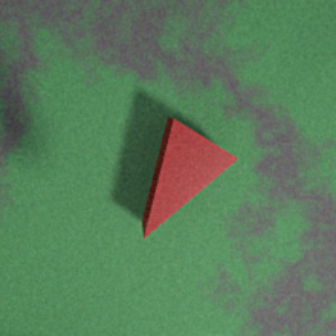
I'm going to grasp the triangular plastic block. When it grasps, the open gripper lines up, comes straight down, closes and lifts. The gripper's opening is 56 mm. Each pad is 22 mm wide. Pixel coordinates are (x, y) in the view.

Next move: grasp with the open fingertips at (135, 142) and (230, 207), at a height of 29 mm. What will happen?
It's held firmly, and lifts cleanly.
